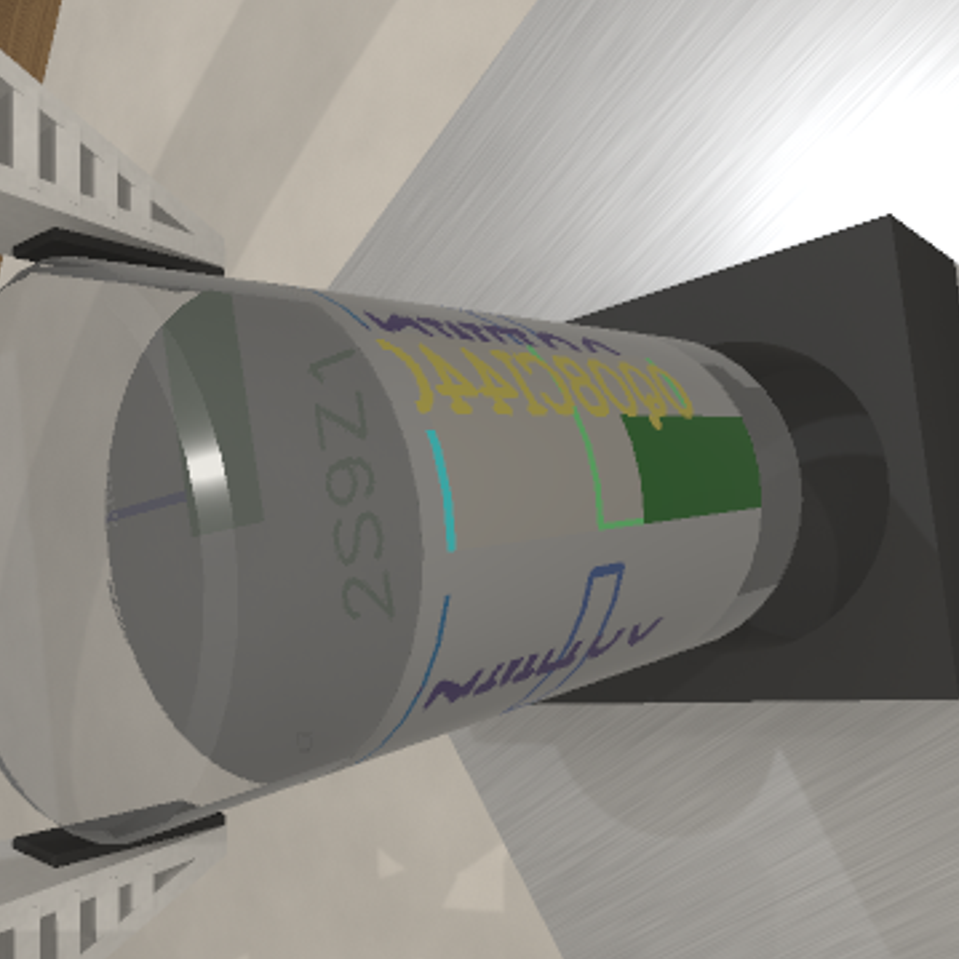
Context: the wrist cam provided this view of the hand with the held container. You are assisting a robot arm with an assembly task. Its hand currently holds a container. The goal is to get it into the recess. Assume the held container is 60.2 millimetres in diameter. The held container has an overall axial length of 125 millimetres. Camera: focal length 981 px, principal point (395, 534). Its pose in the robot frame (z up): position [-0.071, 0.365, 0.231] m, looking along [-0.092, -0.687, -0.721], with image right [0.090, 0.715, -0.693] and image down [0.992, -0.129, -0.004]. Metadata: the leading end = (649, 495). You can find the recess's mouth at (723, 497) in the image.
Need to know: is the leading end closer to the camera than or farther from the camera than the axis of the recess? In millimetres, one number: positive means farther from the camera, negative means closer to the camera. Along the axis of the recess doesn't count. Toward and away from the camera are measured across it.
6.5

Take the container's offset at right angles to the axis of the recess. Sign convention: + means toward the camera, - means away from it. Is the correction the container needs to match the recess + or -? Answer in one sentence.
The correction is +.

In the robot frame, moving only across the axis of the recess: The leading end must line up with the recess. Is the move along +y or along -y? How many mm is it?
6.5 mm +y

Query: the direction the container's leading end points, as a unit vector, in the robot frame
[-0.08, 0.01, -1.00]

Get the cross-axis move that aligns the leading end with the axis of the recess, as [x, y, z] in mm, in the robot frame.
[0.9, 6.5, 0.0]

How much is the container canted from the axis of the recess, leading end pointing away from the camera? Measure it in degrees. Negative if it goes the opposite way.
1

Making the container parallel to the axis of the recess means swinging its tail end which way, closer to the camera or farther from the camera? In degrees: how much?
1° farther

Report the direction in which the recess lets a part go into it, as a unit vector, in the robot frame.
[0.00, 0.00, -1.00]

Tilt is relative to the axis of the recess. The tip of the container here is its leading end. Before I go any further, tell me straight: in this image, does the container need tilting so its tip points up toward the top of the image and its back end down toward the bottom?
No

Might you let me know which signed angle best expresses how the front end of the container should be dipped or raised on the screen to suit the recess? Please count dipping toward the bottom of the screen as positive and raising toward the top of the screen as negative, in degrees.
+5°
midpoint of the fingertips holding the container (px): (202, 545)
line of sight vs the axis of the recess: 25°
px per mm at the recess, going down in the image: 4.9
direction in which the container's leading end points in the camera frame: [0.69, -0.08, 0.72]
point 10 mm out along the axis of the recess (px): (700, 496)
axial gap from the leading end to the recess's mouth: 17.9 mm
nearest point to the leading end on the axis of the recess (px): (680, 494)
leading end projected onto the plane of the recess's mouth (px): (693, 498)
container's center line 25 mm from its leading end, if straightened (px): (577, 490)
